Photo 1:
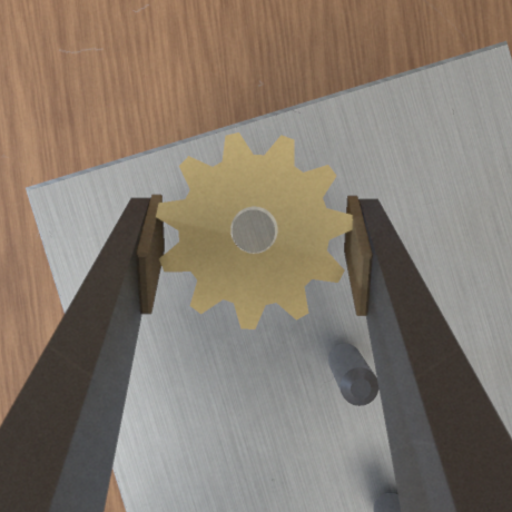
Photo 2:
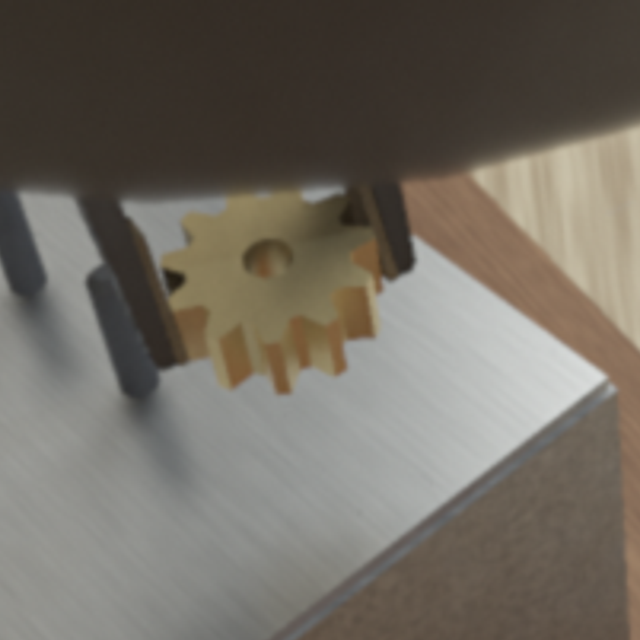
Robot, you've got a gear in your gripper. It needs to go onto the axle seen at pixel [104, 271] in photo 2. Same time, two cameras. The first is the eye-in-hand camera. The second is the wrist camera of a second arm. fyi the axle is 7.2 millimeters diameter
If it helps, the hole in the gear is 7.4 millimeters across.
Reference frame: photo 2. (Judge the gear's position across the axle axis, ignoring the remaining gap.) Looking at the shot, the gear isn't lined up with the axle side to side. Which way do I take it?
Left
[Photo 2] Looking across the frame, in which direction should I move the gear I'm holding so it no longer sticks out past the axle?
To the left.
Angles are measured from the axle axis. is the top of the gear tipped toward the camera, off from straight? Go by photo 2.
yes
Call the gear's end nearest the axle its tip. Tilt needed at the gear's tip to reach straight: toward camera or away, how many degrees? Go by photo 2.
Toward, 3°
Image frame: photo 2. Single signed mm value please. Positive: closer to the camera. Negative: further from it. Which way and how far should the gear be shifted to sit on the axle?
-25.6
